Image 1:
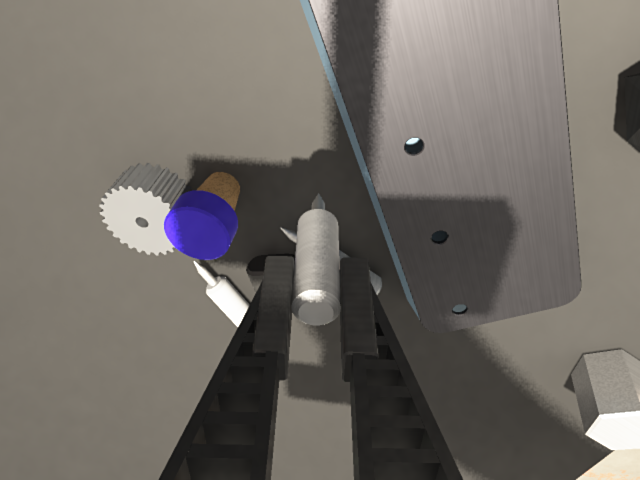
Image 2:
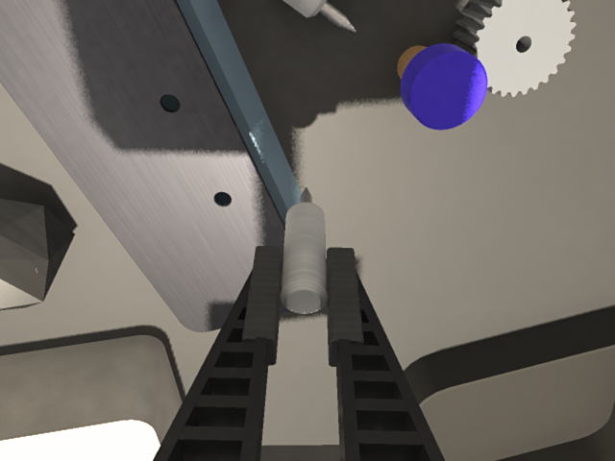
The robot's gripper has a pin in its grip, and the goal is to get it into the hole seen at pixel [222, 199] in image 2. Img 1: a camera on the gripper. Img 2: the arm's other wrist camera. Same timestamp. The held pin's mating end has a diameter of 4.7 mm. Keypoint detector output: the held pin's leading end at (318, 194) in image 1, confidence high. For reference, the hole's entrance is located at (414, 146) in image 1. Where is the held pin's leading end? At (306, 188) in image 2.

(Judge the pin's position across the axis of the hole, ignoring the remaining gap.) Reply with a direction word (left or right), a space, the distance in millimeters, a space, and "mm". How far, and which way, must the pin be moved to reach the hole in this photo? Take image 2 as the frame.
left 32 mm
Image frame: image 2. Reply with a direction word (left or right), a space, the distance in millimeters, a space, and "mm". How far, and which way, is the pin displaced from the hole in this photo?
right 32 mm
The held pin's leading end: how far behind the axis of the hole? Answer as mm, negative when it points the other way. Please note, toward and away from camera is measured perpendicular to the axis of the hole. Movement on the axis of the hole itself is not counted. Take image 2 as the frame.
-19
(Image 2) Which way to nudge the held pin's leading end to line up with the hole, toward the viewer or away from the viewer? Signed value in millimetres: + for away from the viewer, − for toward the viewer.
+19
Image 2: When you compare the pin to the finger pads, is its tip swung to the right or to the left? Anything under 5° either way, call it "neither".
neither
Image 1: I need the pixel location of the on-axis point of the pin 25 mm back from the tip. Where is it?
(317, 235)
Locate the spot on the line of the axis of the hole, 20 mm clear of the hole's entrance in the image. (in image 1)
(422, 174)
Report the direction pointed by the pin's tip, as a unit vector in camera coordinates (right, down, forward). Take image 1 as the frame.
[0.02, -0.59, 0.80]
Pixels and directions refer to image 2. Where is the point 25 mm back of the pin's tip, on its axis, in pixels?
(305, 227)
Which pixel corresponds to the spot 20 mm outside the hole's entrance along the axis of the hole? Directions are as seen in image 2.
(214, 228)
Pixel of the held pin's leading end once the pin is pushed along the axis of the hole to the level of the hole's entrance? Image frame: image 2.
(306, 172)
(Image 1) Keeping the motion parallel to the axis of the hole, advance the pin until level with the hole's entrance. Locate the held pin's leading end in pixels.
(319, 177)
